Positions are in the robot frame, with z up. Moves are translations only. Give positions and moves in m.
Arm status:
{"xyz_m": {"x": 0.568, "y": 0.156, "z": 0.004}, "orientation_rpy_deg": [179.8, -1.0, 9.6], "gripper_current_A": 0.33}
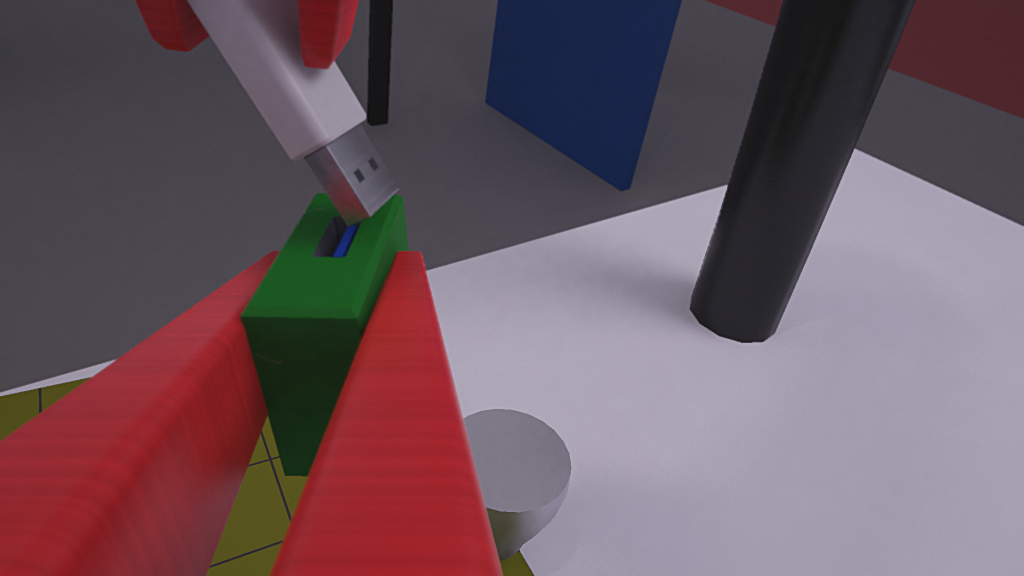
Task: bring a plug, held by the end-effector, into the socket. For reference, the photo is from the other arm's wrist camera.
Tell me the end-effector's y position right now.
0.156 m
